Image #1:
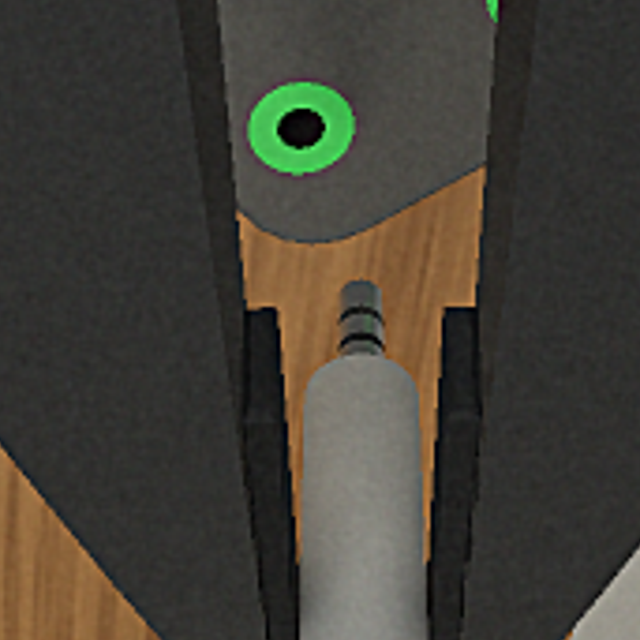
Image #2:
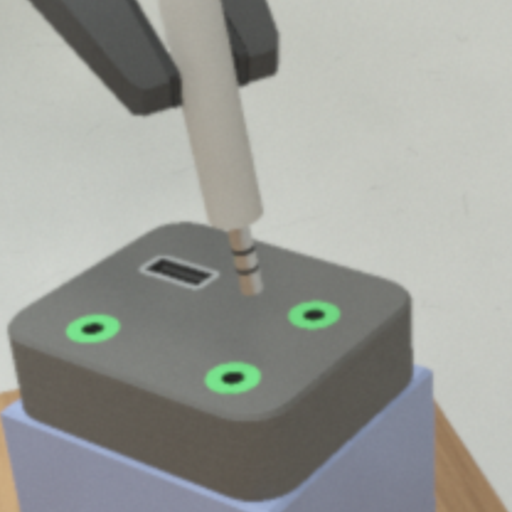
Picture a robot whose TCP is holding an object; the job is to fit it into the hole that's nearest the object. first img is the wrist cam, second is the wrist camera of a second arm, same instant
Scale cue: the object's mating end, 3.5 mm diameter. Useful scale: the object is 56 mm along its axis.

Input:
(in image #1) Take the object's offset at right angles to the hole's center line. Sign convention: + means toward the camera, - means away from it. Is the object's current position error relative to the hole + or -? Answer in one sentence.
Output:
The error is -.
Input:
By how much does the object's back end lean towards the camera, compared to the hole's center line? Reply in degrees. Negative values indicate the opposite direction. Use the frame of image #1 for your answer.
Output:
1
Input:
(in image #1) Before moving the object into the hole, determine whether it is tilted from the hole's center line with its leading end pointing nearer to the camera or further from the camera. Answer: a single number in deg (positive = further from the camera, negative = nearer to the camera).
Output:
1
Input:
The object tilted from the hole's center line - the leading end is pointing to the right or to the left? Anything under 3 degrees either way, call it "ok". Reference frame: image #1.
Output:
Right
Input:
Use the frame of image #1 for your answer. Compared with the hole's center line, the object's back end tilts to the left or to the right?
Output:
Left
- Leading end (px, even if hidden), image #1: x=360, y=294
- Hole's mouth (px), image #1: x=301, y=128
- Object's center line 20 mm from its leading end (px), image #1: x=361, y=450
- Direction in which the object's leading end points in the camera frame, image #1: [0.00, -0.73, 0.69]
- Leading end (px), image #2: x=252, y=291
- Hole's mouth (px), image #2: x=233, y=378
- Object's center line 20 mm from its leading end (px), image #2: x=228, y=180
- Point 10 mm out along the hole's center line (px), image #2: x=227, y=327
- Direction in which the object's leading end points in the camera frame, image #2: [0.10, 0.82, 0.57]
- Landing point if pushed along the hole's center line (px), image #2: x=260, y=387
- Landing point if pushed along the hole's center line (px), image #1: x=336, y=175
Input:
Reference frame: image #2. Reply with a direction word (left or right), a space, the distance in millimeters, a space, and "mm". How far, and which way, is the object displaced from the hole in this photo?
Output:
right 4.4 mm
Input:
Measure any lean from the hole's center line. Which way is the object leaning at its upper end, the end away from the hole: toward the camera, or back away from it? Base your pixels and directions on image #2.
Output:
Toward the camera
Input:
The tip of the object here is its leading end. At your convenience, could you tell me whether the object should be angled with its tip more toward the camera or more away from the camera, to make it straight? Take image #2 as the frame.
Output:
Toward
